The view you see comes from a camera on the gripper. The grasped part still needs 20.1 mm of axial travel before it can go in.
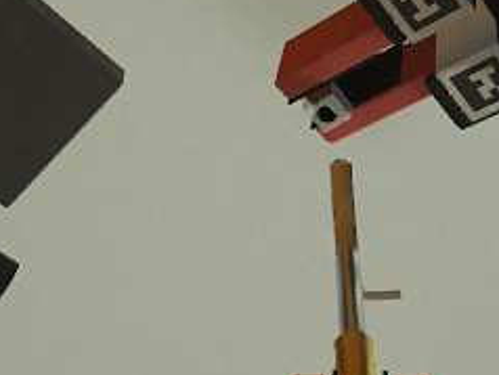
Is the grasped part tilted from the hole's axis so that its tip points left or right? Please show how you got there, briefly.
Tip at (340, 166)
50 mm back along its center line: (353, 340)
If it were straight, that would be at (337, 345)
The difference has a component of 15.6 px right
At about 5.7 px/mm, that's 15.6 / 5.7 = 2.7 mm
Its tail end leans asin(2.7 / 50) = 3° that way, so its tip points left
Answer: left
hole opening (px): (327, 114)
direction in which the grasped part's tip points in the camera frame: [-0.02, -0.61, 0.79]
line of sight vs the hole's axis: 35 degrees
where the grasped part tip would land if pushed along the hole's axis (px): (340, 115)
